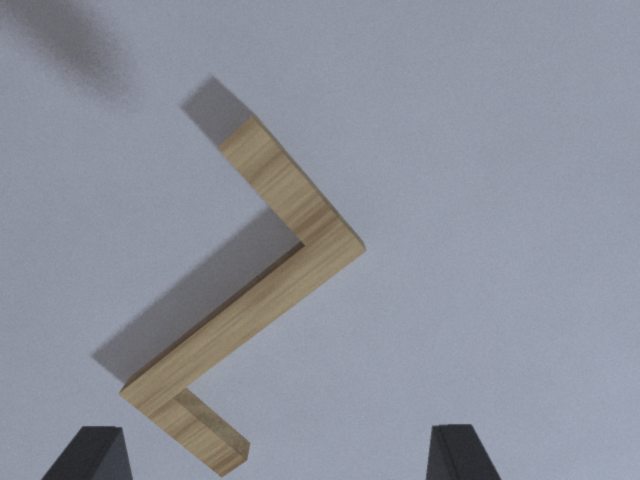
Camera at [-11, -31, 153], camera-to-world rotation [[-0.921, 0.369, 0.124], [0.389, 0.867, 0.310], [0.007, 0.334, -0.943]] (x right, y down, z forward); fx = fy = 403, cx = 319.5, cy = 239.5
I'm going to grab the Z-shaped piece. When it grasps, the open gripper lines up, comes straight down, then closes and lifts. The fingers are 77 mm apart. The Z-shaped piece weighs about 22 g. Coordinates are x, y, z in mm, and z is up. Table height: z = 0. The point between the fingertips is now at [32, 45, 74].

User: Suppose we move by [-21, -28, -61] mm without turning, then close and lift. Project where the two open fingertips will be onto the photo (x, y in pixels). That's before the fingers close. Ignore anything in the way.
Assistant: [211, 248] and [417, 247]

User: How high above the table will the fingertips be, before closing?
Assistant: 12 mm

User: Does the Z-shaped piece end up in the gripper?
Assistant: No.

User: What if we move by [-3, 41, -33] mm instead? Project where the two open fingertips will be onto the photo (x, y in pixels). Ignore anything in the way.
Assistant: [234, 456] and [445, 455]
